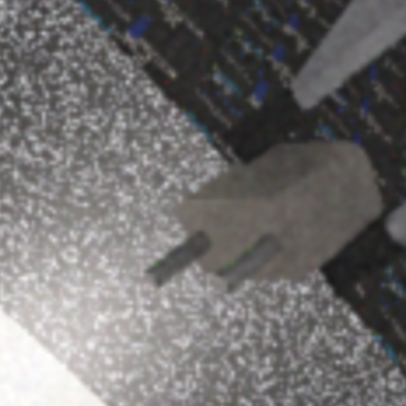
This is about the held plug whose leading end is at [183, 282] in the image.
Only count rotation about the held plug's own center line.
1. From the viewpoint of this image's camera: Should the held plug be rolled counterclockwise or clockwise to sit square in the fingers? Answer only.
Counterclockwise
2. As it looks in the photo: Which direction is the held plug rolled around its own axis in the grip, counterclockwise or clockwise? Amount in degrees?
Clockwise, 24°
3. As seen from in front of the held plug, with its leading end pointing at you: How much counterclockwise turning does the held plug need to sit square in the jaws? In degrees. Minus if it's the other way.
24
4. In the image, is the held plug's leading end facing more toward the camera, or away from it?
Toward
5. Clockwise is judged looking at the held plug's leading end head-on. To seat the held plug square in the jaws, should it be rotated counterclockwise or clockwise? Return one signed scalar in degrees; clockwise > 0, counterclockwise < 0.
-24
